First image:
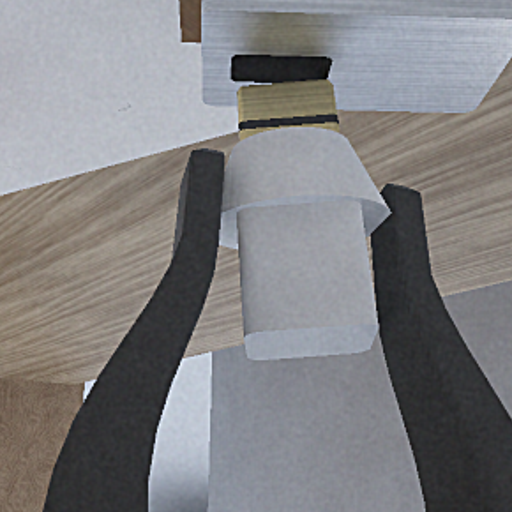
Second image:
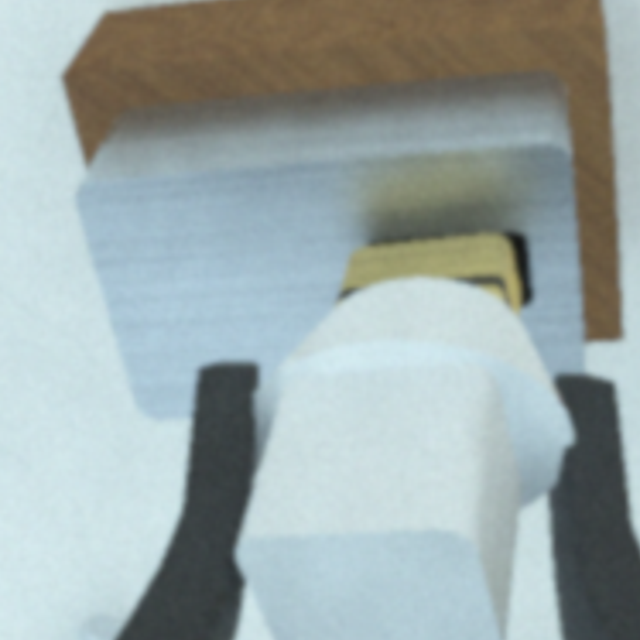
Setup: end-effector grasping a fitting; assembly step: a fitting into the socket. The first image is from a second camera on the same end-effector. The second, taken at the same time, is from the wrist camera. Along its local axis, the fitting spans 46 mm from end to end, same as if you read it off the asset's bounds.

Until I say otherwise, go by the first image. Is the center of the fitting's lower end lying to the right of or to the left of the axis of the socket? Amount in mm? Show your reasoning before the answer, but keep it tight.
Tip at x=284, y=95, socket at x=280, y=69
Gap along the axis ≈ 3.9 mm
Pushed straight in, it lands at x=284, y=77
Its miss has a component of 3.9 px right
Scale that way ≈ 5.27 px/mm
Offset = 3.9 / 5.27 = 0.7 mm
=> Right, 0.7 mm
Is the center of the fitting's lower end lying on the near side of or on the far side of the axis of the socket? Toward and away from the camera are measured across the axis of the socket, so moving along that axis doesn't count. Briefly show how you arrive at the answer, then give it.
The first image: tip at x=284, y=95, socket at x=280, y=69
The second image: tip at x=436, y=274, socket at x=449, y=275
Let g be the gap along the axis, d the offset away from the first image's camera, and s the offset to the right in the first image
s ≈ 0.7 mm
In the first image it looks 4.9 mm out along the axis: 0.87 g + 0.5 d = 4.9
In the second image it looks 0.0 mm out along the axis: 0.56 g - 0.8 d + 0.22 s = 0.0
Solving: g = 3.9 mm, d = 2.9 mm
=> Far side
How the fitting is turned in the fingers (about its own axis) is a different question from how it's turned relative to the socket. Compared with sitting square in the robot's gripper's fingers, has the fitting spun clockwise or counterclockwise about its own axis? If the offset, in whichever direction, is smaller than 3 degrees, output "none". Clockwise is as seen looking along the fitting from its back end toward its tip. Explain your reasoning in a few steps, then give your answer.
Across its tip, its midline runs from x=239, y=98 to x=329, y=92
Square in the fingers, that would run from x=240, y=92 to x=327, y=98
So it's rolled about 16° counterclockwise
=> Counterclockwise
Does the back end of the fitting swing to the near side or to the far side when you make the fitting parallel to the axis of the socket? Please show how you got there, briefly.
If it were straight, the fitting would be seen about 62° from end-on
It's seen about 59° from end-on
Its back end leans 62 - 59 = 3° to the near side, so its tip points to the far side
=> Far side
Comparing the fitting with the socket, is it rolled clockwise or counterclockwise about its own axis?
Counterclockwise
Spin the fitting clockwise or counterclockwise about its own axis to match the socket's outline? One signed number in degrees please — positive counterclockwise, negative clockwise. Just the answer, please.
-5
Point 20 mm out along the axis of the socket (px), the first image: x=281, y=168
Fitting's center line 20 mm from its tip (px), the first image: x=294, y=191
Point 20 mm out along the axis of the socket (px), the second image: x=440, y=384
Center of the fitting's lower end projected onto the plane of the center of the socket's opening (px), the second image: x=437, y=254
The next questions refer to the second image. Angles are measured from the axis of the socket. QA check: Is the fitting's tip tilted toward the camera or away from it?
The tip is tilted 4° toward the camera.
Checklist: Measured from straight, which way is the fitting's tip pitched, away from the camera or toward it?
The tip is pitched 4° toward the camera.
